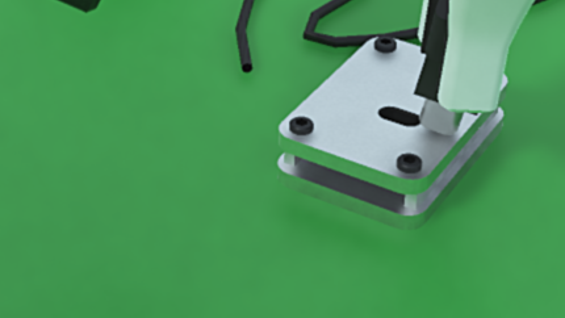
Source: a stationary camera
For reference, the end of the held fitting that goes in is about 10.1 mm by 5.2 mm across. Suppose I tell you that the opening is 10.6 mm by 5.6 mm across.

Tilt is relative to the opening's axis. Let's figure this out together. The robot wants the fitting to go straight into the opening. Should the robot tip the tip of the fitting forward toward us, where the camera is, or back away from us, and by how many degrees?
Forward toward us, 9 degrees.
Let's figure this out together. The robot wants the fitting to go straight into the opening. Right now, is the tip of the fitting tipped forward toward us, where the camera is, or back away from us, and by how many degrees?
Back away from us, 9 degrees.
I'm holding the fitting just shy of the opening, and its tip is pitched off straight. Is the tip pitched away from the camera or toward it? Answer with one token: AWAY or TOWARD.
AWAY
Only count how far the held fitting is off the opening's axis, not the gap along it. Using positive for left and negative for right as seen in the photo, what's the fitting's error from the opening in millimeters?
-9.5 mm
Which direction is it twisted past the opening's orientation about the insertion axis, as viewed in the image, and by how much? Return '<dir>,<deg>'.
counterclockwise,14
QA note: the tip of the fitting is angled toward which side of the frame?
Left
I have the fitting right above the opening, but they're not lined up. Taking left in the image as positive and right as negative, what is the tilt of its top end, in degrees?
-10°
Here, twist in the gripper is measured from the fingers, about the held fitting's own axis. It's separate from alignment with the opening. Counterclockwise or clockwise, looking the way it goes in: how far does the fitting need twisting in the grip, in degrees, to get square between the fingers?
counterclockwise, 19 degrees
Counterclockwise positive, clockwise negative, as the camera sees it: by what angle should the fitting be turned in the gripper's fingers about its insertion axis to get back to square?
19°
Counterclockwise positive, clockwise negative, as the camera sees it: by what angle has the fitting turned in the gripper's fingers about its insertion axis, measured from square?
-19°
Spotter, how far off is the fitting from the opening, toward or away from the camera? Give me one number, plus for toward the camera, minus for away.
+4.2 mm
